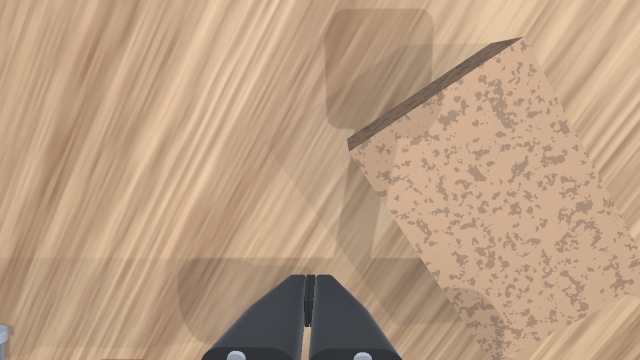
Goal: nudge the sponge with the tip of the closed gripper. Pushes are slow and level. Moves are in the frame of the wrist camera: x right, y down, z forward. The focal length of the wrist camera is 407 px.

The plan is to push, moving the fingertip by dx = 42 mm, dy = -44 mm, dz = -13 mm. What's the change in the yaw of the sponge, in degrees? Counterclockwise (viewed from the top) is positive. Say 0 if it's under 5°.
-25
